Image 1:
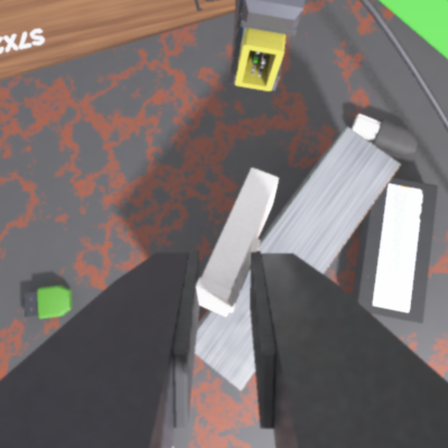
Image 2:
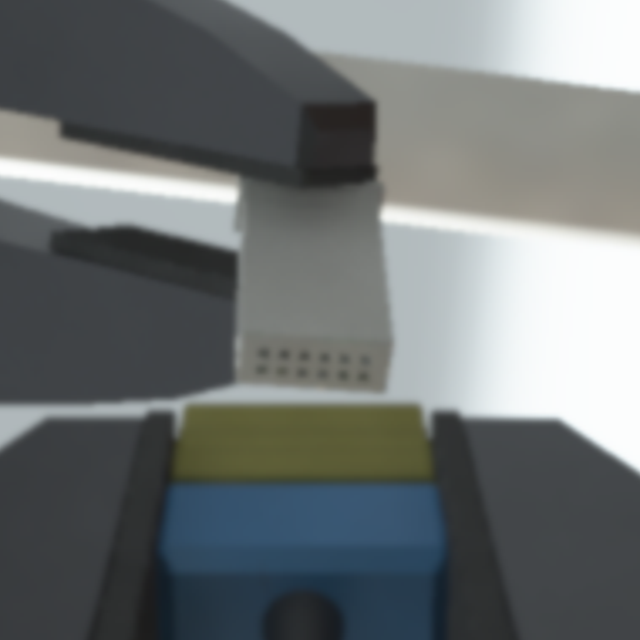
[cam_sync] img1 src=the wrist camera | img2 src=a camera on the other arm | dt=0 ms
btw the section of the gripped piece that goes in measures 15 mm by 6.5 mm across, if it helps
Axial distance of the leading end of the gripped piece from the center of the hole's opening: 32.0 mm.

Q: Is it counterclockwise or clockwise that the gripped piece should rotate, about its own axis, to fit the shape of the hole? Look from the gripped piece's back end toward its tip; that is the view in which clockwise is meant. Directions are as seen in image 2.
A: clockwise
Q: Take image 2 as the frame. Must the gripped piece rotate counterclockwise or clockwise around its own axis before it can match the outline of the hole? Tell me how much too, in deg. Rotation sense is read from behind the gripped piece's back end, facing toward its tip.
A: clockwise, 6°
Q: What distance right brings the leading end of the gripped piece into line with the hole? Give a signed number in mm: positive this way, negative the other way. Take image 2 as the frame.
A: -1.0
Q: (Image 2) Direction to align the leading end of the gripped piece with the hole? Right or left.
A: left
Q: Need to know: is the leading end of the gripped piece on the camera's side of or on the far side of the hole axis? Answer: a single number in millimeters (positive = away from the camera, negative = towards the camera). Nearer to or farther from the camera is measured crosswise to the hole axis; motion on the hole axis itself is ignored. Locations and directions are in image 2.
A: 4.7
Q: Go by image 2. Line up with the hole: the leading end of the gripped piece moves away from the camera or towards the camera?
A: towards
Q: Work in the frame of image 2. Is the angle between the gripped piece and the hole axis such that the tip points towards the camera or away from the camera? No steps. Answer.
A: away
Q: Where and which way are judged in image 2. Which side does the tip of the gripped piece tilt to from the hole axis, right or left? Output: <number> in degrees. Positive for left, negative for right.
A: -1
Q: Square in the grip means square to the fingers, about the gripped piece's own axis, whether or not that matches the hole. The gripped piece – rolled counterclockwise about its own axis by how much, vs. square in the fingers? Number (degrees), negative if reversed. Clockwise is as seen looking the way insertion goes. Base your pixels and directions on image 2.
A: -1
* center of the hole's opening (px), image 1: [258, 69]
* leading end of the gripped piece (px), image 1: [262, 185]
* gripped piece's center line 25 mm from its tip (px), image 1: [221, 281]
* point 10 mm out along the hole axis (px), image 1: [254, 101]
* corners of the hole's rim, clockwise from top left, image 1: [249, 49], [276, 54], [266, 87], [241, 82]
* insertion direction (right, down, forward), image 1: [0.13, -0.89, 0.43]
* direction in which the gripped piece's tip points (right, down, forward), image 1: [0.40, -0.81, 0.43]
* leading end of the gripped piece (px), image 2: [313, 365]
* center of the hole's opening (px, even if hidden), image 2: [303, 463]
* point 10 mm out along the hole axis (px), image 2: [303, 411]
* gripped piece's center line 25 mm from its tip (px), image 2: [309, 226]
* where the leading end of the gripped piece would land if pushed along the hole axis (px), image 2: [316, 518]
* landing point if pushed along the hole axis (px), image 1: [275, 74]
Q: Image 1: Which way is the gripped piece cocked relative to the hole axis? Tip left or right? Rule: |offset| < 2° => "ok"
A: right
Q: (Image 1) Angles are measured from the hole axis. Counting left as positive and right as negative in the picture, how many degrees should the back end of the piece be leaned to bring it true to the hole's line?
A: -16°
